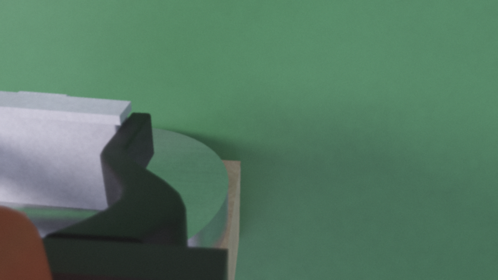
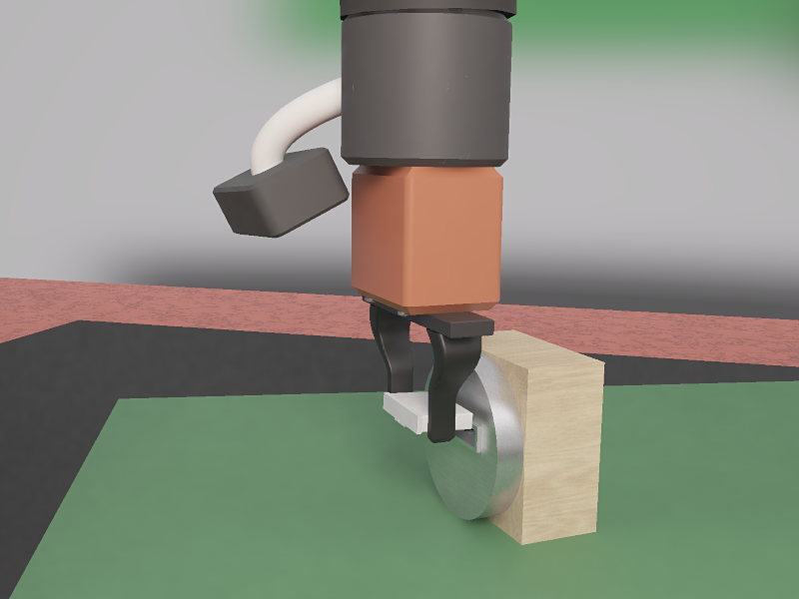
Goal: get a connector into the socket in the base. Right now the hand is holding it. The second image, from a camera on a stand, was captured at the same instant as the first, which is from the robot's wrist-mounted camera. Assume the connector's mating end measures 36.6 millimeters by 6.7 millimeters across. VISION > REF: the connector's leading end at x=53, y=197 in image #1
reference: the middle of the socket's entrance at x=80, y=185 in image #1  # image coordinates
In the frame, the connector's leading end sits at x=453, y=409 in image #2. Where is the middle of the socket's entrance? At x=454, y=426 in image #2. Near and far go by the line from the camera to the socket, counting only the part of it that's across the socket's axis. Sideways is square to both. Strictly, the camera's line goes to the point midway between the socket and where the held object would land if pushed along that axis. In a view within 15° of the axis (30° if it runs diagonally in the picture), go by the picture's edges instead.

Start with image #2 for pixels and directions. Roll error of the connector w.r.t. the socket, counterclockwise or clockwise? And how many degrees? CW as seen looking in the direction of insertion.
0 deg

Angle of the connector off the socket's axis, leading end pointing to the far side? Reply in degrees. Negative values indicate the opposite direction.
-1

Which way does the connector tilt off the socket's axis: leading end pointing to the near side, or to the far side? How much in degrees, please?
near side, 1 deg

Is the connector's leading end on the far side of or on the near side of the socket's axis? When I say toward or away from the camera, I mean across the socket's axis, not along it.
near side

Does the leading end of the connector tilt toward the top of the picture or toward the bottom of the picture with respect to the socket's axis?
down

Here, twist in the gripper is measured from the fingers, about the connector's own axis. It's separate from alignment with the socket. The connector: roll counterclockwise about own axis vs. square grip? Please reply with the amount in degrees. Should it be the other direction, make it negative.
0
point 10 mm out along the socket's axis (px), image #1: x=74, y=150
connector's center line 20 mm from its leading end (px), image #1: x=36, y=119
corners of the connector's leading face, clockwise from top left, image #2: x=436, y=390, x=473, y=413, x=472, y=429, x=435, y=405
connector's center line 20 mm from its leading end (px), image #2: x=409, y=411
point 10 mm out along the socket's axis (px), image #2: x=433, y=428
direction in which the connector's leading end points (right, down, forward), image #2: [0.93, -0.01, 0.37]
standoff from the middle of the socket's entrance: 1.9 mm
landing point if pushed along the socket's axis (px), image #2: x=457, y=408
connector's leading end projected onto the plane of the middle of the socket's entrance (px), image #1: x=54, y=203

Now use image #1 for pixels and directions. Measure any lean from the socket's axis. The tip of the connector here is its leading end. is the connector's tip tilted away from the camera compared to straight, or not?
yes

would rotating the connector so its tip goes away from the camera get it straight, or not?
no
